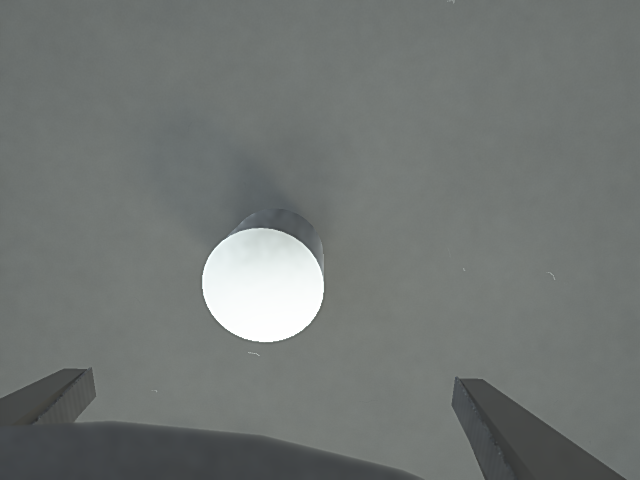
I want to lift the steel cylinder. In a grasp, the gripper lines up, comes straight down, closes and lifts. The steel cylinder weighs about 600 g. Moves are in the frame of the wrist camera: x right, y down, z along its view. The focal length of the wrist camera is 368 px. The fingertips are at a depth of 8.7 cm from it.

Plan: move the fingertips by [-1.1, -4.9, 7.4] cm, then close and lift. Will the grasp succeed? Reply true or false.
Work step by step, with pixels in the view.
Open fingertips: [173, 205] and [367, 209]
Their height above the table: 1.8 cm
Way in: clear.
The fingers overlap it by 2.5 cm from their tips.
They meet a corner or a slope.
That's too steep for friction to hold.
Answer: false

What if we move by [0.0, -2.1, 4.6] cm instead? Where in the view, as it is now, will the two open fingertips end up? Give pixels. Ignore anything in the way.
[172, 273] and [406, 279]

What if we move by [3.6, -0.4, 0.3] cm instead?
[249, 359] and [593, 368]

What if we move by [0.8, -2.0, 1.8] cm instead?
[161, 287] and [458, 295]

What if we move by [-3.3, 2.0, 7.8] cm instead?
[127, 358] and [316, 363]
